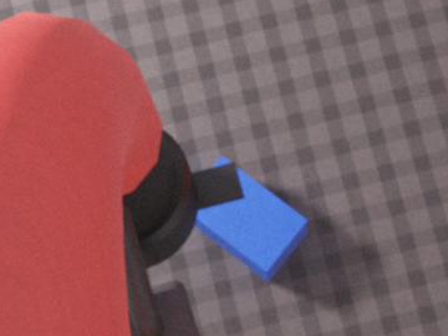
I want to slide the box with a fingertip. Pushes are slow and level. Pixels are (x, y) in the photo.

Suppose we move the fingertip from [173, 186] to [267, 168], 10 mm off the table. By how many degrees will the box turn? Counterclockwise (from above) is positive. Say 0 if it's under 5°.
-33
